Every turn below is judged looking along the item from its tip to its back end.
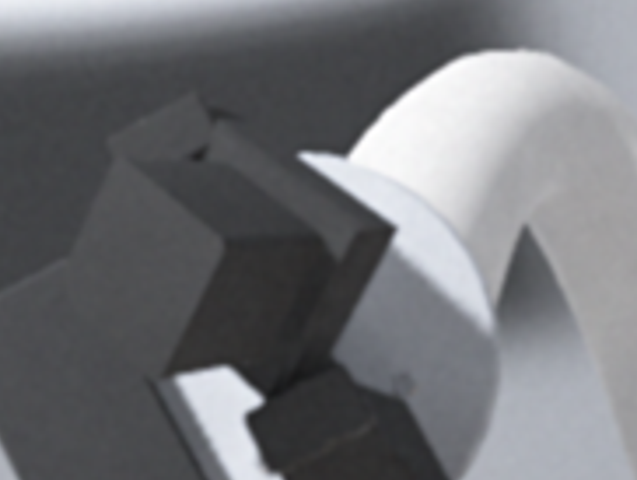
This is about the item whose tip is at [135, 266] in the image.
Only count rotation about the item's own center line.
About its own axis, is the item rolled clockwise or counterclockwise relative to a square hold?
Counterclockwise
